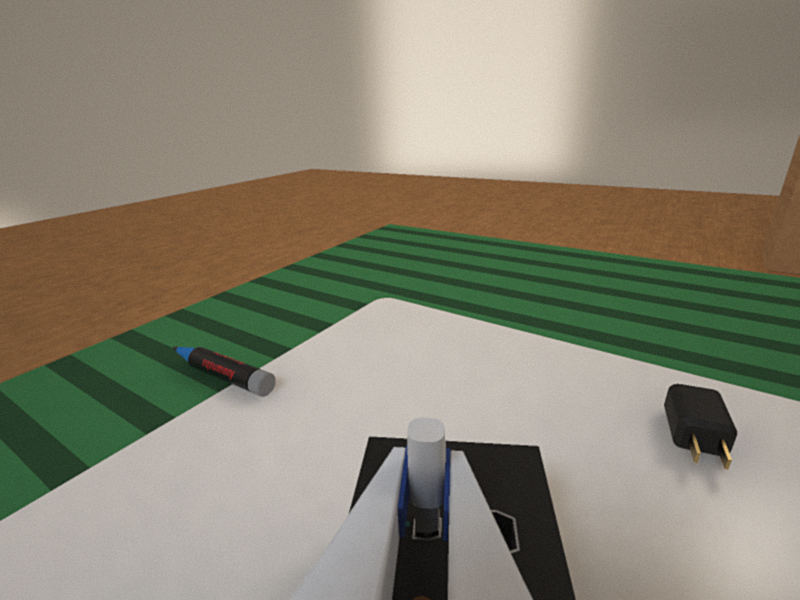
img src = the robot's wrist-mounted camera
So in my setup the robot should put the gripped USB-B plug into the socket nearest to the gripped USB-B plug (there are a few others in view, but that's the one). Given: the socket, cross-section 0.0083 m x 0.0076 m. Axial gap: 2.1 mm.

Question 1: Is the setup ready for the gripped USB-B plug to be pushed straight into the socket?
Yes. It's lined up and straight, so push it straight in.
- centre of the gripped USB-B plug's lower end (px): (427, 522)
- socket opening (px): (427, 526)
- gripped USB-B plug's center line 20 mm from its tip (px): (426, 476)
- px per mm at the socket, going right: 3.1
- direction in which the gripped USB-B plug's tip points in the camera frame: [0.04, 0.91, 0.42]
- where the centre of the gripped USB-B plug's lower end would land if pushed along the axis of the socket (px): (427, 526)
